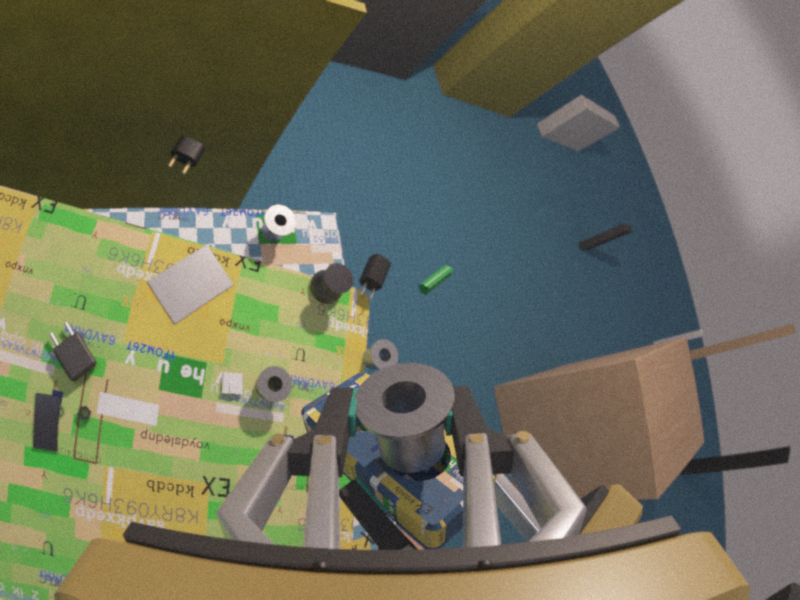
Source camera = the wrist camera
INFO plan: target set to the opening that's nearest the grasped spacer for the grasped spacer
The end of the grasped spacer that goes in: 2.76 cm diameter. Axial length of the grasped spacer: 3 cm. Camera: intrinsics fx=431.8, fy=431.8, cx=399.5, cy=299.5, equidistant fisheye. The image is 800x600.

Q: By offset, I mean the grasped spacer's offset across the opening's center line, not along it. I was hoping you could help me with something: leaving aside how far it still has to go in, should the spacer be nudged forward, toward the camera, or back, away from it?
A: back
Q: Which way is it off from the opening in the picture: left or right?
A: Left
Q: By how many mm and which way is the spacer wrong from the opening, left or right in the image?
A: 3.0 mm left
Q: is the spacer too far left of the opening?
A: yes
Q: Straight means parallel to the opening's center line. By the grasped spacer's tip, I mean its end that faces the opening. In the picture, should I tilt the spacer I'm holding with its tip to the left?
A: Yes
